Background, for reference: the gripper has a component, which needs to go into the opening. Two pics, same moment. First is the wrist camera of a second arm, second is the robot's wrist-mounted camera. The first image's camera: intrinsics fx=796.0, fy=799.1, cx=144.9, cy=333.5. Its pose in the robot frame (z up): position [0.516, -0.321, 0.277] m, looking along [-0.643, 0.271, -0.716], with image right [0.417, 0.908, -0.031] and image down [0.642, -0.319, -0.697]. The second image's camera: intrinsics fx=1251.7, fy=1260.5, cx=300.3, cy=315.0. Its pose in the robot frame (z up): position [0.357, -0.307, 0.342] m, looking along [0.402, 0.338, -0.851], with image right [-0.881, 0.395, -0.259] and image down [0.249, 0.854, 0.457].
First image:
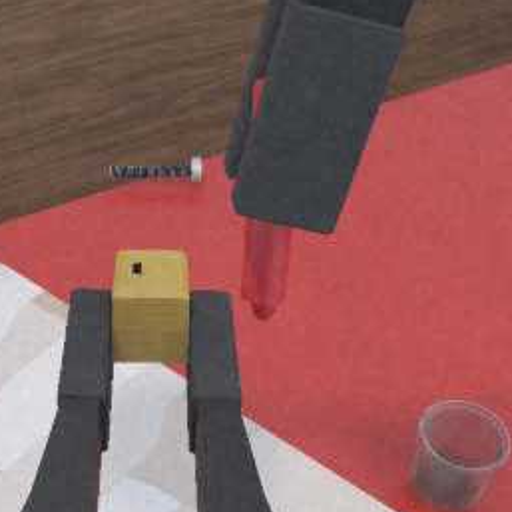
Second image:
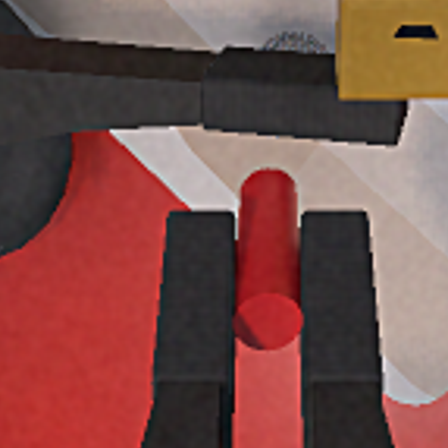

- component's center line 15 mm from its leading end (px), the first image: x=266, y=240
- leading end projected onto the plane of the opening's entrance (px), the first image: x=259, y=318
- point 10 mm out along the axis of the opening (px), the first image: x=137, y=221

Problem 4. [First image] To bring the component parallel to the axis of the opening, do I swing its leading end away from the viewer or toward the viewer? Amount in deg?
0°
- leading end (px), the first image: x=259, y=318
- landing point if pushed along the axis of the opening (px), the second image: x=268, y=179

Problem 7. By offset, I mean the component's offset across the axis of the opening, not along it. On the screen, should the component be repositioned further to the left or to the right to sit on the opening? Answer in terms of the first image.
It should be repositioned further to the left.

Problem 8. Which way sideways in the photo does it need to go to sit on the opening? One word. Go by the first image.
left
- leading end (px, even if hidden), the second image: x=268, y=180

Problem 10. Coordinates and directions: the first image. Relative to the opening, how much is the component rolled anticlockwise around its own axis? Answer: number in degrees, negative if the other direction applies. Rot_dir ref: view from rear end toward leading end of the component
31

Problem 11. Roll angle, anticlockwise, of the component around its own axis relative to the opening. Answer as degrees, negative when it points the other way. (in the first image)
31
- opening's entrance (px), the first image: x=136, y=268
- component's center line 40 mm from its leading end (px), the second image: x=267, y=319
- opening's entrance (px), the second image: x=416, y=31

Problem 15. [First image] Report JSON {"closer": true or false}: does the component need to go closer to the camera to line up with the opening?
{"closer": false}

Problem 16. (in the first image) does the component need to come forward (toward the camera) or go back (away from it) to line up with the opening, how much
back, 19.3 mm

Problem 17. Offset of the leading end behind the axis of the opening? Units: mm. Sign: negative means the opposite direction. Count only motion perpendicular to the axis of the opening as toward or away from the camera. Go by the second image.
19.1

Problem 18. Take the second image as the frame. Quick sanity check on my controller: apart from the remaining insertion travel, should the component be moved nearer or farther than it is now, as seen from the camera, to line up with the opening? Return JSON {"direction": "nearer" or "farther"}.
{"direction": "nearer"}
